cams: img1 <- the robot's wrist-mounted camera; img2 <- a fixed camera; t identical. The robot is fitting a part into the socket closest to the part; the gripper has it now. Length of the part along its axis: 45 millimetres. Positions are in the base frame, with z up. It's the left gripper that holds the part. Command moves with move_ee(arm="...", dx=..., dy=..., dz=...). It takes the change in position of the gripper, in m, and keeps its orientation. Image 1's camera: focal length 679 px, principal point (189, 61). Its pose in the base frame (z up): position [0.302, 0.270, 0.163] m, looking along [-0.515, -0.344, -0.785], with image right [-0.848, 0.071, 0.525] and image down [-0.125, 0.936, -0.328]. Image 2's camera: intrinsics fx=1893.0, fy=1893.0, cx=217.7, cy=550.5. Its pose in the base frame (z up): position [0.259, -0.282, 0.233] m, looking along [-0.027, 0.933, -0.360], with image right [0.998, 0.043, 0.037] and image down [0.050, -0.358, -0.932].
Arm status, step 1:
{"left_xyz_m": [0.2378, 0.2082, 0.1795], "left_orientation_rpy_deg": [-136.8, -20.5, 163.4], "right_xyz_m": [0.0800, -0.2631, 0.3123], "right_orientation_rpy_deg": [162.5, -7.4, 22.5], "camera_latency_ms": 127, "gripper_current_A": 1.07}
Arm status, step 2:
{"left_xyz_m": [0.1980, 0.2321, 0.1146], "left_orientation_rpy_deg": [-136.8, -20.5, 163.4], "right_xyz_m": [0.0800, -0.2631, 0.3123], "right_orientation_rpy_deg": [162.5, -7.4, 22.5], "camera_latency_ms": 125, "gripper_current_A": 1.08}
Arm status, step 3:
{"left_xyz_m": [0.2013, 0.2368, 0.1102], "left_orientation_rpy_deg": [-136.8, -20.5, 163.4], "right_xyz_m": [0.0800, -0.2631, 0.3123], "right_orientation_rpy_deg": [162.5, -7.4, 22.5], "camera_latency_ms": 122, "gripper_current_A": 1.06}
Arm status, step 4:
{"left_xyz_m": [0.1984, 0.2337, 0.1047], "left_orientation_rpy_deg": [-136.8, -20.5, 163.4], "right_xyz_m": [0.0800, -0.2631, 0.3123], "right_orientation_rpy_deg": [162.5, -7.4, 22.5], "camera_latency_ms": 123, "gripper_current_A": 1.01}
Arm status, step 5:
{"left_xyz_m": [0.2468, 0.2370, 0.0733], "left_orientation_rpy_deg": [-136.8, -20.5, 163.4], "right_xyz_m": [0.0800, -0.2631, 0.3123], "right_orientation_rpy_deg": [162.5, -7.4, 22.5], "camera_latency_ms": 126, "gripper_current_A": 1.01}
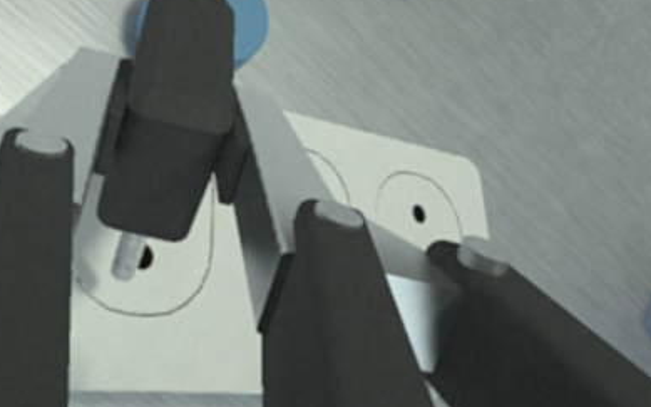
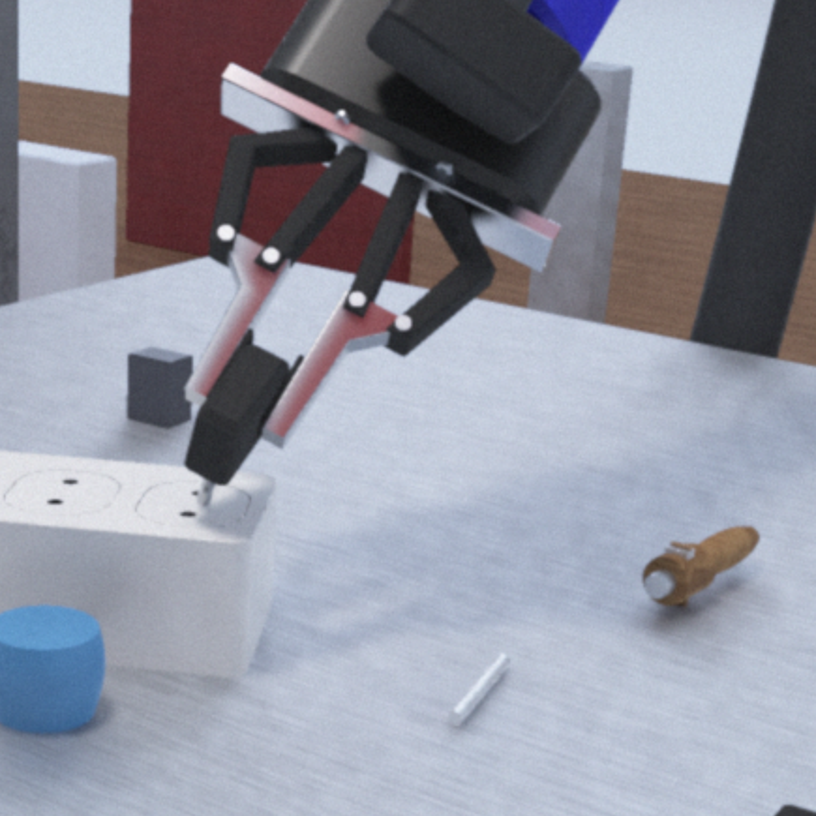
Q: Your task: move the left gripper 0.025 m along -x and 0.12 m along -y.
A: move_ee(arm="left", dx=-0.0250, dy=-0.1200, dz=0.0000)

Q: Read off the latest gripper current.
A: 1.01 A
